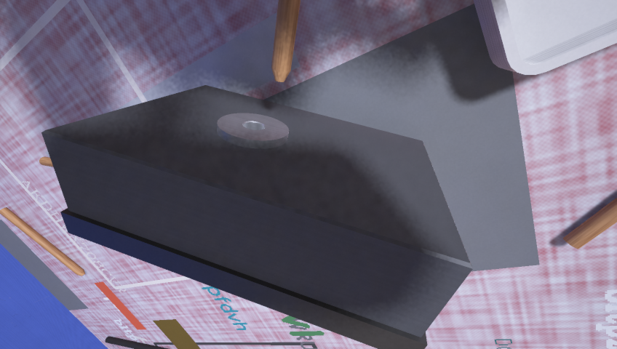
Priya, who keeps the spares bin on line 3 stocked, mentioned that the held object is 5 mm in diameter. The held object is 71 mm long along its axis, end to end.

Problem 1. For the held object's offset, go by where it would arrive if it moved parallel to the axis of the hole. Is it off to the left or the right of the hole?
right

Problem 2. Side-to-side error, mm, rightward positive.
5.2 mm

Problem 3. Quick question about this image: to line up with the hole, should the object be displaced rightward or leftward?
It should be displaced leftward.

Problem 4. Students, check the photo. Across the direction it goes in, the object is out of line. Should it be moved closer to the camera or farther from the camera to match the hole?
Closer

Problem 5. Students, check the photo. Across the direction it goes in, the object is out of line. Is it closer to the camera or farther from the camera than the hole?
Farther
